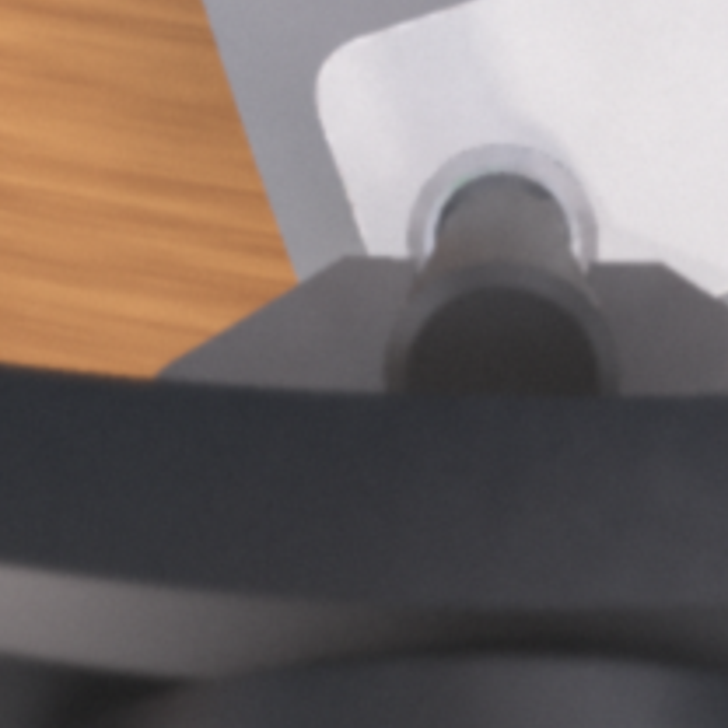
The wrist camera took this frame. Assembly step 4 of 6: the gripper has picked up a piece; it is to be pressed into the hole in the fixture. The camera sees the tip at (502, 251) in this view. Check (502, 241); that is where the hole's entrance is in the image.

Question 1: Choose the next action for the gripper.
It's lined up and straight, so push it straight in.
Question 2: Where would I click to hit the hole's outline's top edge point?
(502, 172)
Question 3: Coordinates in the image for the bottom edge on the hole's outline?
(502, 308)
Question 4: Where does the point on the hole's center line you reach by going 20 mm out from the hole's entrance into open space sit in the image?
(502, 260)
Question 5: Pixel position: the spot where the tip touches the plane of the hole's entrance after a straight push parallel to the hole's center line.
(502, 241)
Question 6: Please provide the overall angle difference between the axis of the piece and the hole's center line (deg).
2 degrees
